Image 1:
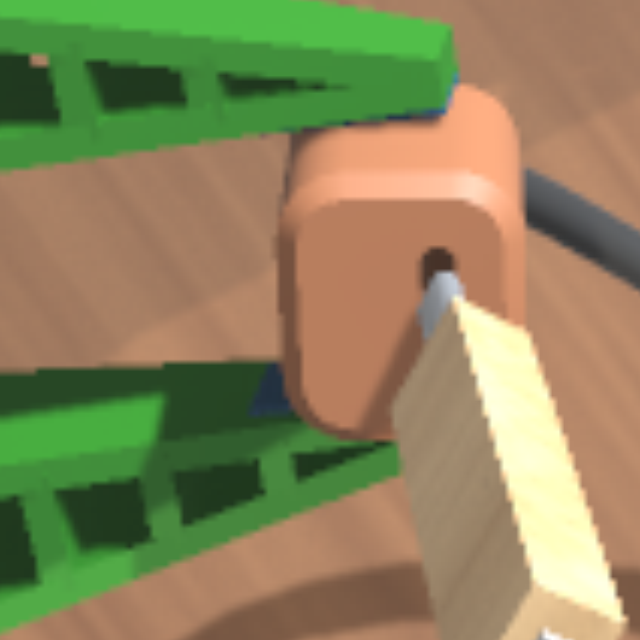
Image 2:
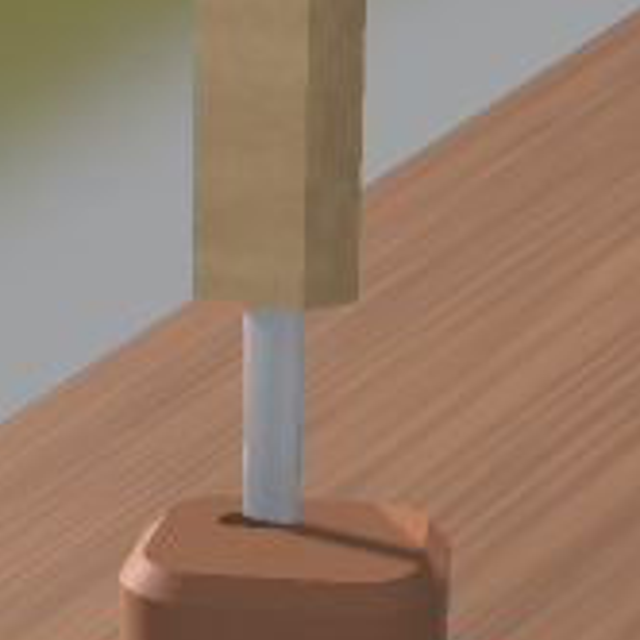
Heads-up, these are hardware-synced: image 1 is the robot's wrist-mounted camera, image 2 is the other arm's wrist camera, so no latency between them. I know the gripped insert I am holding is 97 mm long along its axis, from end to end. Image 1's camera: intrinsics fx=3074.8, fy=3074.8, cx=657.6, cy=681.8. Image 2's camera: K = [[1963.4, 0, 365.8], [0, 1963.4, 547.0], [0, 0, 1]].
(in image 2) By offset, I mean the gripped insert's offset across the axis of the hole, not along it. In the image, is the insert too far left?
No
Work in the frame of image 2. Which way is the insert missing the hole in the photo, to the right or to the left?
It's missing it to the right.
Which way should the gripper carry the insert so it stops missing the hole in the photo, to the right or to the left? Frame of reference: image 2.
It should carry it to the left.
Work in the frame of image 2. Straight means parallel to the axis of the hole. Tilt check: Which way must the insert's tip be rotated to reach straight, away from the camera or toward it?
The tip must be rotated 6° away from the camera.
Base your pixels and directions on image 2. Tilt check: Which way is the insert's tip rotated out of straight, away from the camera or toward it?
The tip is rotated 6° toward the camera.
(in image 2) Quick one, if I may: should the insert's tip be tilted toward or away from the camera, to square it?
Away
